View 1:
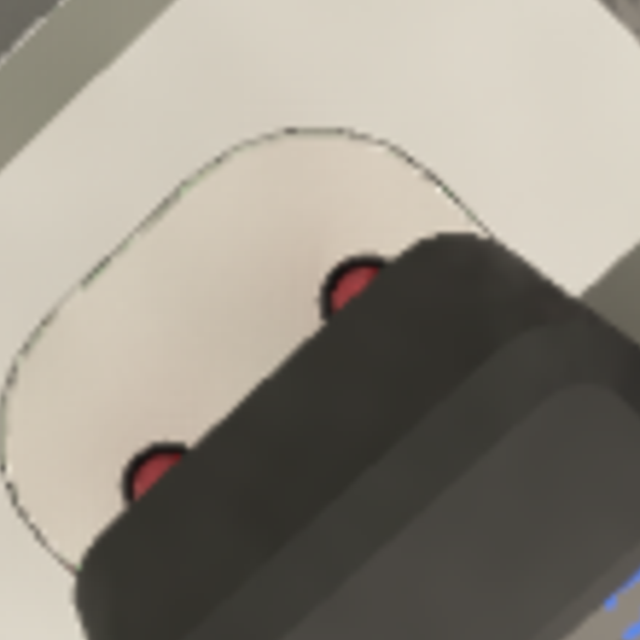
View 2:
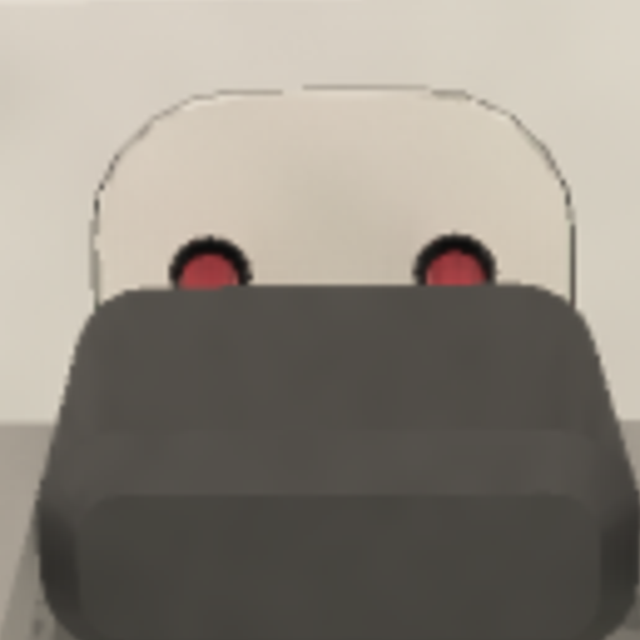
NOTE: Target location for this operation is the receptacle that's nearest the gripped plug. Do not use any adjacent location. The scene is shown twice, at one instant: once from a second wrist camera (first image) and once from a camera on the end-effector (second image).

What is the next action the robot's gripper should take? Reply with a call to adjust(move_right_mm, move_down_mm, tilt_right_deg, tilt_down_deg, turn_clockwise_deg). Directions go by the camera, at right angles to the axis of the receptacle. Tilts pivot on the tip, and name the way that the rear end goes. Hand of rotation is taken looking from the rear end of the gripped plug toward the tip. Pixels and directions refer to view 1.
adjust(0.2, 0.2, 0, 0, 0)
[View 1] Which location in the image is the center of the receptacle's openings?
(264, 392)
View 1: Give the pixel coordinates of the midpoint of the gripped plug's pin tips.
(263, 391)
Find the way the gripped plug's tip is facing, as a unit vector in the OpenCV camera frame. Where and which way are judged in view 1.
[0.00, -0.26, 0.97]
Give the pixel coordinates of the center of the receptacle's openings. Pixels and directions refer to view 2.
(332, 274)
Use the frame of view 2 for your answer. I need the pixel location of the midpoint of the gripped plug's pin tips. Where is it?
(331, 278)
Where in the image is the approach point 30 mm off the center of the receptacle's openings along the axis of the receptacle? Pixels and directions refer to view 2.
(334, 452)
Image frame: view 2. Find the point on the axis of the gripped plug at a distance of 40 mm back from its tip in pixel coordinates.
(336, 532)
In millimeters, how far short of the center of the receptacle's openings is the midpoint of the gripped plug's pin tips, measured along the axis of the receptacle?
0.2 mm
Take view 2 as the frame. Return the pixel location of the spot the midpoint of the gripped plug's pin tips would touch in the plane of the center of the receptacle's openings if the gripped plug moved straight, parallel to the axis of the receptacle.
(331, 277)
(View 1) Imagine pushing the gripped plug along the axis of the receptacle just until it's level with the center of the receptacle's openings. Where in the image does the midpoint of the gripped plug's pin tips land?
(262, 390)
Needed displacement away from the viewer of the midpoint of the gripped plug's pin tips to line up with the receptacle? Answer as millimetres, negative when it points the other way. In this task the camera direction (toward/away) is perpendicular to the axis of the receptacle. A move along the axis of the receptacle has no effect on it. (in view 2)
-0.2
